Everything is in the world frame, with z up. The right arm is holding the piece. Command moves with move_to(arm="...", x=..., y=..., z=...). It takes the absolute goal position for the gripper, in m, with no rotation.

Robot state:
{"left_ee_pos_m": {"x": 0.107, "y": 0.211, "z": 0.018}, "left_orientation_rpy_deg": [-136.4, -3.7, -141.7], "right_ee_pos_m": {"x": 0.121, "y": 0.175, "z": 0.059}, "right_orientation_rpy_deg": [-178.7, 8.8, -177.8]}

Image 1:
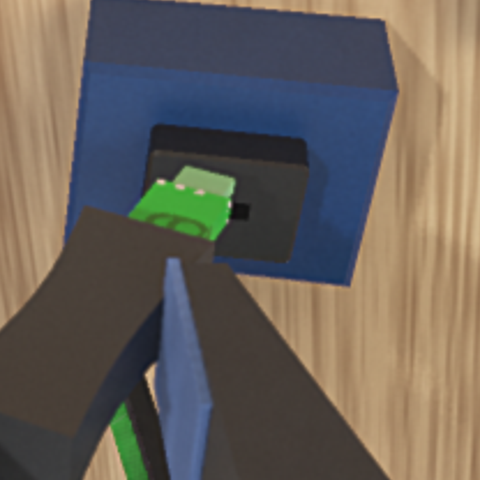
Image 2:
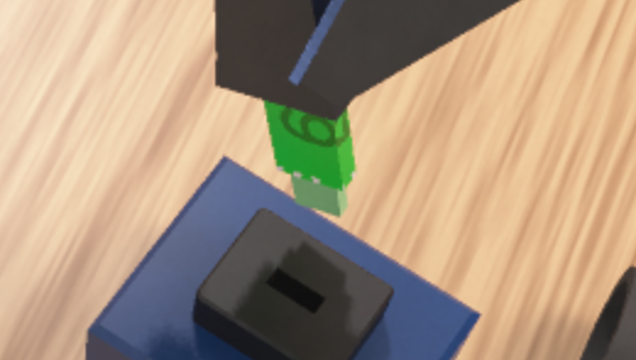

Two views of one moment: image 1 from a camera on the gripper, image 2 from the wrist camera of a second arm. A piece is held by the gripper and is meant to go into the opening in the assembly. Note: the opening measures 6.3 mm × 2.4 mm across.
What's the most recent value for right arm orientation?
[-178.7, 8.8, -177.8]
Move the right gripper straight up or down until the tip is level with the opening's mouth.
move_to(arm="right", x=0.121, y=0.175, z=0.054)
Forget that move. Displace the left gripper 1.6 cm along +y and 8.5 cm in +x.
move_to(arm="left", x=0.192, y=0.227, z=0.018)
